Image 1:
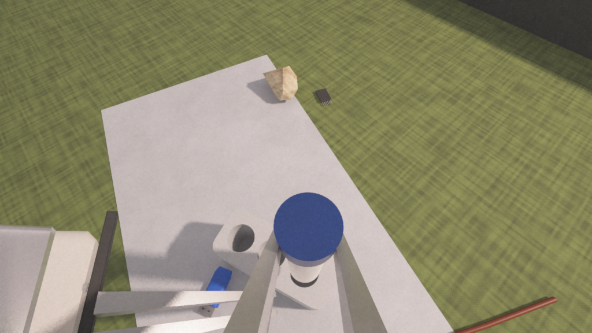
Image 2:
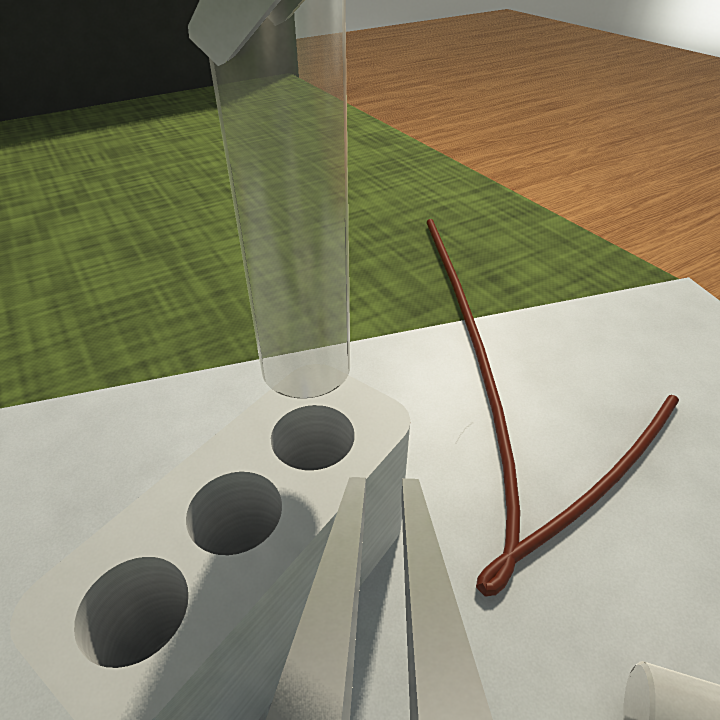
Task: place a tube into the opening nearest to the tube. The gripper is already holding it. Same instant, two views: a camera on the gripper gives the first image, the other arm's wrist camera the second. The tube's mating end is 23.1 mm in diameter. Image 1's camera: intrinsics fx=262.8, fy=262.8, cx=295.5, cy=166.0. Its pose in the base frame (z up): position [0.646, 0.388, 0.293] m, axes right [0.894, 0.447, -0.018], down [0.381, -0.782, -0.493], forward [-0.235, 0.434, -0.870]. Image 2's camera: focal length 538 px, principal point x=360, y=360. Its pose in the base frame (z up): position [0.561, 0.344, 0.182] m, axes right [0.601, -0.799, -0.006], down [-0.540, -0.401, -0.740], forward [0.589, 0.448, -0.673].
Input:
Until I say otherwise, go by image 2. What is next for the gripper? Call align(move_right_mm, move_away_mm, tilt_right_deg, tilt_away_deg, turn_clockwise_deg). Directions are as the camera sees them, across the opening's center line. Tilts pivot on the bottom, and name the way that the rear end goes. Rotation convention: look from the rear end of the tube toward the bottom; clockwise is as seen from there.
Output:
align(-0.1, -0.1, 0, 0, 0)
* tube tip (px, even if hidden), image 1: x=304, y=266
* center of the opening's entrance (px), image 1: x=304, y=271
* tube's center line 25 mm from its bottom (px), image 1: x=305, y=260
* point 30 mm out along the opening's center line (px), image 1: x=304, y=265
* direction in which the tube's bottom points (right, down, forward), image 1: [0.02, 0.49, 0.87]
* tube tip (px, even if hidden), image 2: x=306, y=369
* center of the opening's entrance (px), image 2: x=312, y=435
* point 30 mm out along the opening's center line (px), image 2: x=305, y=360
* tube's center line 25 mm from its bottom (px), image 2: x=299, y=290
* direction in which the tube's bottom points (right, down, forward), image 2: [0.00, 0.74, 0.67]
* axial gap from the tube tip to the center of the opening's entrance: 27.0 mm
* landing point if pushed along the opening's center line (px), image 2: x=313, y=435
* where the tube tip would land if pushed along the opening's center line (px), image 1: x=304, y=271
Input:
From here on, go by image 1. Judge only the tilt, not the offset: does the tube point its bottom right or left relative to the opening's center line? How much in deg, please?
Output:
0°
